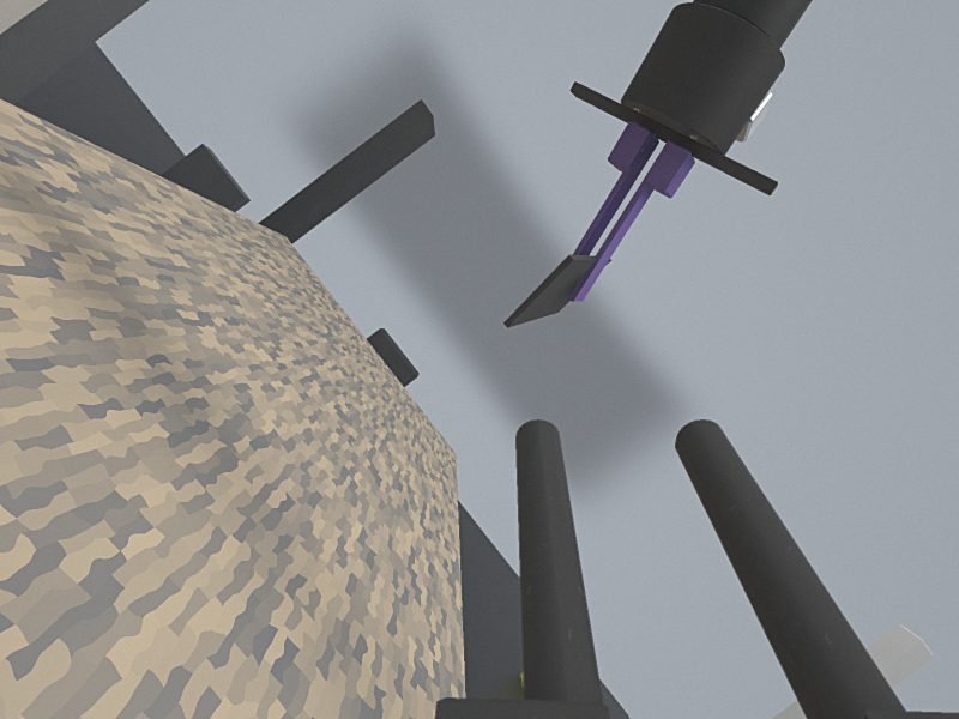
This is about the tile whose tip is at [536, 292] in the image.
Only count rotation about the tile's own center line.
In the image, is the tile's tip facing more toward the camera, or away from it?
toward
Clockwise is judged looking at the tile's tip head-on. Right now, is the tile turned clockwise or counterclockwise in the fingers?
clockwise
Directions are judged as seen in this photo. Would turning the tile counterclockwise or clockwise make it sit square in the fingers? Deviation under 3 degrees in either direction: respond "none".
counterclockwise
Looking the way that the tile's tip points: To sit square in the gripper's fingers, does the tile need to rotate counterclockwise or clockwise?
clockwise
